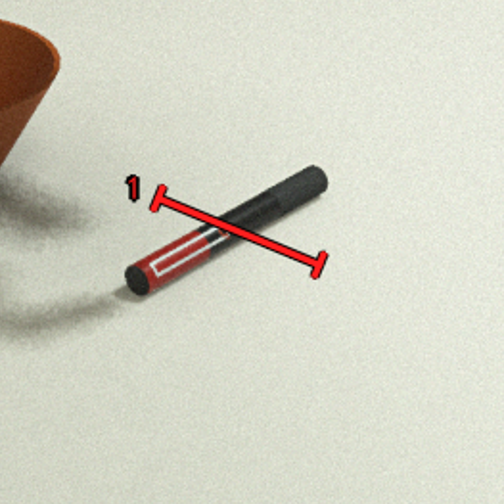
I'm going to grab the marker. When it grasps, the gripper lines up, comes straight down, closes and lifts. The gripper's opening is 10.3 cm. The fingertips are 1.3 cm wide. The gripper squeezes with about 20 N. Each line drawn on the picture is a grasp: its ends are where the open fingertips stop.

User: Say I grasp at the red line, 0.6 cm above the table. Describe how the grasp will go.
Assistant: It's held firmly, and lifts cleanly.
